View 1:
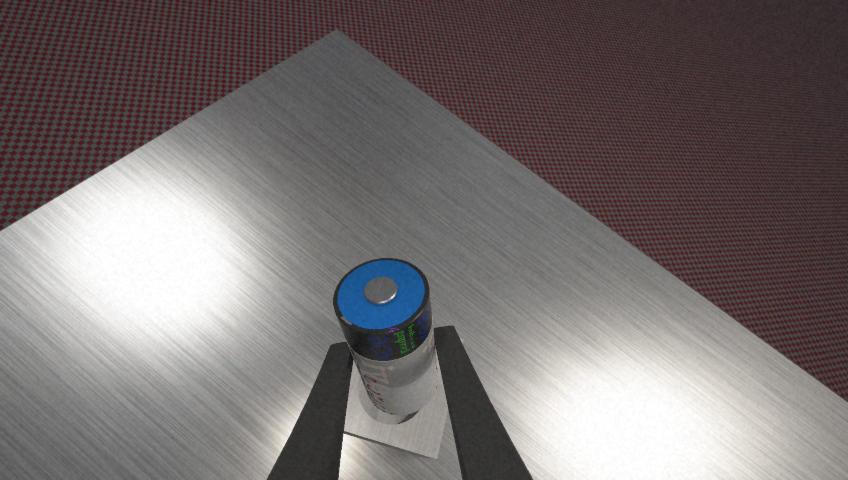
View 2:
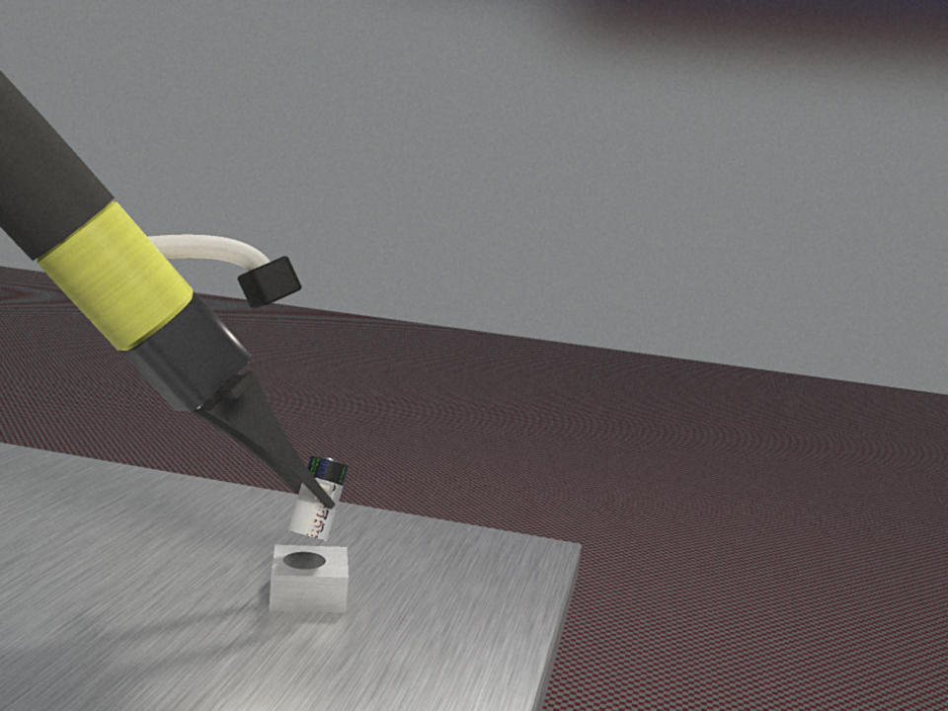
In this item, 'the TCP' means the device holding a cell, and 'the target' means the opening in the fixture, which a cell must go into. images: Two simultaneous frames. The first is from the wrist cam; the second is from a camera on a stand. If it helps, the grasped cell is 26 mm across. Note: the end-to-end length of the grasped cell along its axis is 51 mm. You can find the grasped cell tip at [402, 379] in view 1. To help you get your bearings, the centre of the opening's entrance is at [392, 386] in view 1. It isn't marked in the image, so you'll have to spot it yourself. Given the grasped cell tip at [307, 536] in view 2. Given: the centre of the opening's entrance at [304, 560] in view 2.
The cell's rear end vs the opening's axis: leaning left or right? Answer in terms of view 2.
right
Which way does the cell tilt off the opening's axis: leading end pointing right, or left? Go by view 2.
left
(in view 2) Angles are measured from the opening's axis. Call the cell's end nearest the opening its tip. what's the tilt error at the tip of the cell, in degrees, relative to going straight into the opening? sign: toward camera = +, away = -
+21.9°
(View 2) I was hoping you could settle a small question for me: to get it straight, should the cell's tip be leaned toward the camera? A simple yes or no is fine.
No
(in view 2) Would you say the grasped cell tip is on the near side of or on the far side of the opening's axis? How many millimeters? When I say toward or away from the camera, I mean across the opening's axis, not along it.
0.4 mm to the near side
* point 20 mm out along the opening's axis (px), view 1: [402, 379]
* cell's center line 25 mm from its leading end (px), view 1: [393, 342]
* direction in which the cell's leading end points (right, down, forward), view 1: [0.07, 0.70, 0.71]
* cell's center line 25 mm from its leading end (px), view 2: [318, 498]
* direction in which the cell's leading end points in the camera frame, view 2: [-0.26, 0.94, -0.21]
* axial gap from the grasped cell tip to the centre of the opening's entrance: 16.9 mm
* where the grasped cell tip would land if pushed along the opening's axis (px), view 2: [305, 560]
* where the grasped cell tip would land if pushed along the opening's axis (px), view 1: [394, 385]
